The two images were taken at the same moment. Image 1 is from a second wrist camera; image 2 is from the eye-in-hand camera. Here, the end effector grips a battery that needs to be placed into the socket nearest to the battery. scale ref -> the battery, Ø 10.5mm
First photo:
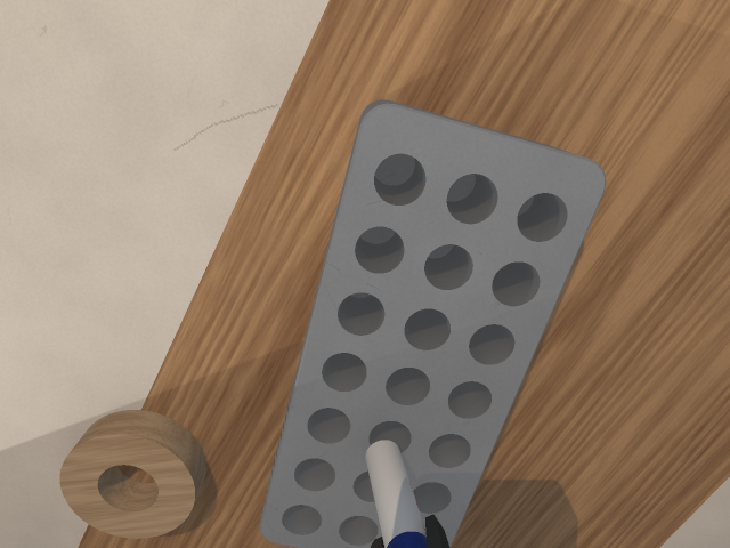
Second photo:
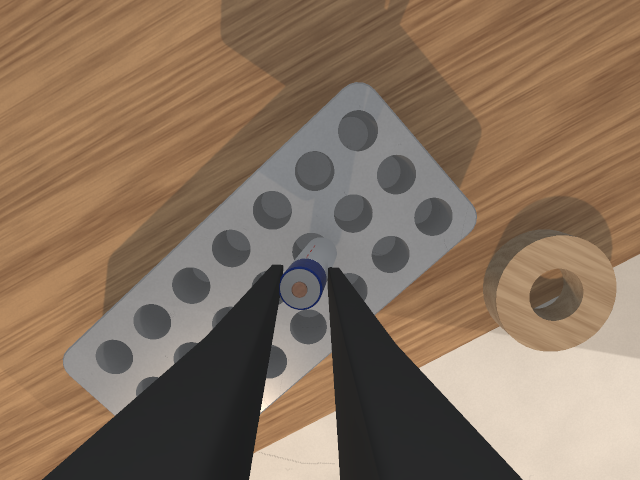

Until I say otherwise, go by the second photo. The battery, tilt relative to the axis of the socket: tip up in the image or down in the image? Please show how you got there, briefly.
Tip at [321, 252]
30 mm back along its center line: [308, 274]
If it were straight, that would be at [323, 277]
The difference has a component of 3.3 px up in the image
At about 3.65 px/mm, that's 3.3 / 3.65 = 0.9 mm
Its back end leans asin(0.9 / 30) = 2° that way, so its tip points down in the image
So: down
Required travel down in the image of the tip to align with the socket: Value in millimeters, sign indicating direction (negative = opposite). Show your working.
Tip at [321, 252], socket at [311, 251]
Gap along the axis ≈ 4.1 mm
Pushed straight in, it lands at [320, 250]
Its miss has a component of 1.5 px up in the image
Scale that way ≈ 2.87 px/mm
Offset = 1.5 / 2.87 = 0.5 mm
So: 0.5
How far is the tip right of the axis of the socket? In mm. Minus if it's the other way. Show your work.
Tip at [321, 252], socket at [311, 251]
Gap along the axis ≈ 4.1 mm
Pushed straight in, it lands at [320, 250]
Its miss has a component of 9.6 px right
Scale that way ≈ 2.94 px/mm
Offset = 9.6 / 2.94 = 3.3 mm
So: 3.3
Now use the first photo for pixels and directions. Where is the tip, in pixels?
[382, 453]
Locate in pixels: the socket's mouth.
[390, 438]
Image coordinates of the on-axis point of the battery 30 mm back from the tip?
[404, 534]
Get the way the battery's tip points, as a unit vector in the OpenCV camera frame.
[-0.14, -0.30, 0.94]
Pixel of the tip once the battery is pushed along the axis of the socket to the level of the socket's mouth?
[382, 444]
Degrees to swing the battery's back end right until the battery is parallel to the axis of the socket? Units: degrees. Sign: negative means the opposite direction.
-8
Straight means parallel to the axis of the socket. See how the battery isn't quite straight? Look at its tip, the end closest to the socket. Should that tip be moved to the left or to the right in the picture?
Right
